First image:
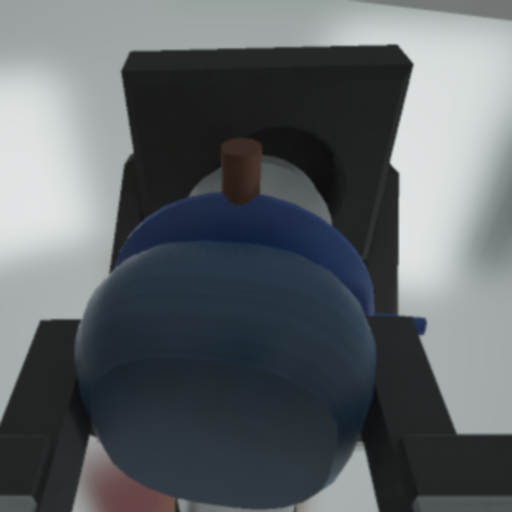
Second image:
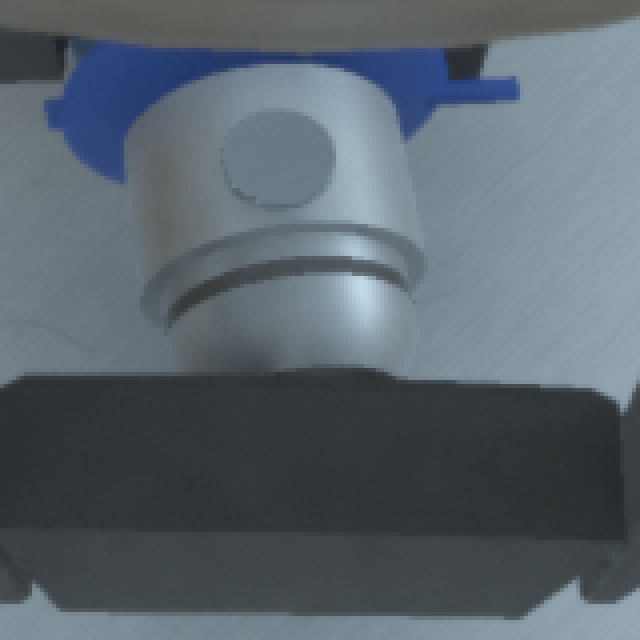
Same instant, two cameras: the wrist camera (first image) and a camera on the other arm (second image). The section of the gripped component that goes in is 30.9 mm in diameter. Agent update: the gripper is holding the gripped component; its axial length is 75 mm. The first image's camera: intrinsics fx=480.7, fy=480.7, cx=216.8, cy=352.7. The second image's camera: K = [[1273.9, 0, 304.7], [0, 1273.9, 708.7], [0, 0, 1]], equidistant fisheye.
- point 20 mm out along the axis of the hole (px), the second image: (335, 283)
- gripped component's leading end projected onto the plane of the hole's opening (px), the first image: (260, 195)
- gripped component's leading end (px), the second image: (302, 402)
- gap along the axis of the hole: 4 mm
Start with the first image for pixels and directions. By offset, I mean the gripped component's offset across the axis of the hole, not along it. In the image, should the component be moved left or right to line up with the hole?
Right
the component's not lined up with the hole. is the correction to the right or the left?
to the right
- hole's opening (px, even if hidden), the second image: (334, 433)
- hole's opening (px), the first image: (275, 195)
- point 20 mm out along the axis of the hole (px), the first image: (281, 237)
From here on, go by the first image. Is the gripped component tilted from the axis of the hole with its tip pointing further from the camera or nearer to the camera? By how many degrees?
further, 2°
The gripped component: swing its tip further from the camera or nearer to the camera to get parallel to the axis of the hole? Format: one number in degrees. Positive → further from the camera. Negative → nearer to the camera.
-2
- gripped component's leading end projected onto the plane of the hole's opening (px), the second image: (301, 432)
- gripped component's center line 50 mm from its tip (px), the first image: (234, 335)
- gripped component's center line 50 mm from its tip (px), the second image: (248, 64)
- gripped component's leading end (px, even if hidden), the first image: (261, 202)
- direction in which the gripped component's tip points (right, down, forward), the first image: [0.17, -0.72, 0.68]
